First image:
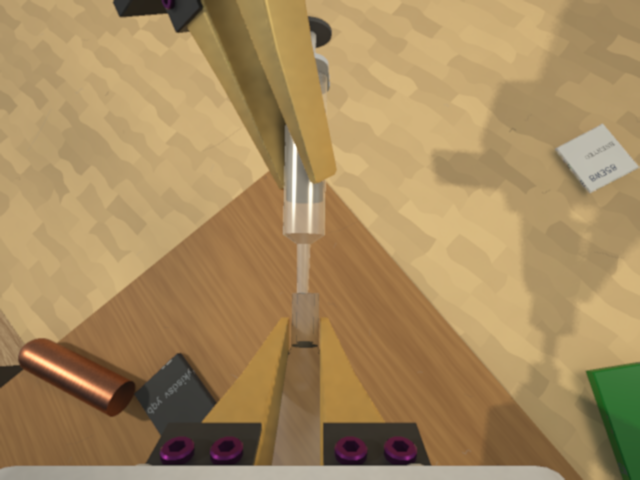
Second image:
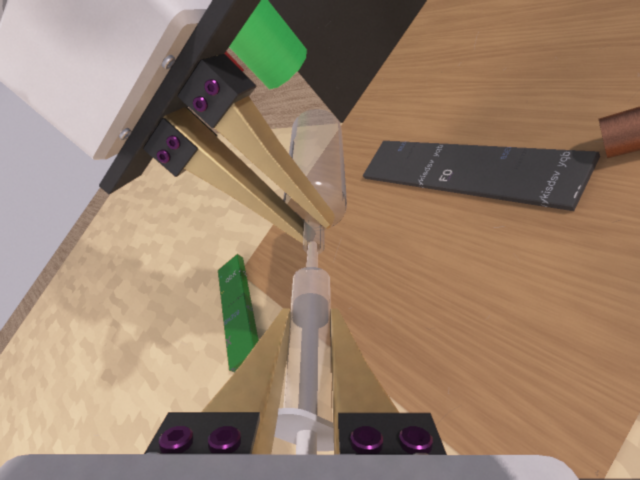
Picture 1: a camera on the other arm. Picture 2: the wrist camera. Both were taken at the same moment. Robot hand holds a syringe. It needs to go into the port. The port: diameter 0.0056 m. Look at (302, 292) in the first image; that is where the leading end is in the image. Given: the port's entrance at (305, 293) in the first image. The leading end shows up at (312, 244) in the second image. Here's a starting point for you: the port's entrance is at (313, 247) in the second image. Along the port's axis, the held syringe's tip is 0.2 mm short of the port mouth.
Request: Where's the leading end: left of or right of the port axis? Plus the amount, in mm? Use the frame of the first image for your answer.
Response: left, 1 mm
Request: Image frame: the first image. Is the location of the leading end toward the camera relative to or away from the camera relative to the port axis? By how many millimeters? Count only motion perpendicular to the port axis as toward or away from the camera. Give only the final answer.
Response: toward, 1 mm
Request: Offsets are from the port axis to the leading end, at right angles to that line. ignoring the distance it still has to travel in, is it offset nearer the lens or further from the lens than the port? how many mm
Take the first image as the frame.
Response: nearer the lens, 1 mm
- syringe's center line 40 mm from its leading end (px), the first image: (305, 170)
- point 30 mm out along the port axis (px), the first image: (307, 201)
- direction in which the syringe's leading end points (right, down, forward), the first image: [-0.02, 1.00, -0.08]
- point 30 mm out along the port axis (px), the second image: (312, 307)
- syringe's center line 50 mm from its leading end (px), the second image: (309, 356)
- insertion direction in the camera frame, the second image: [0.01, -0.68, 0.74]
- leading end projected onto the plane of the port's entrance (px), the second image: (312, 244)
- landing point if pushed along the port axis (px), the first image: (302, 293)
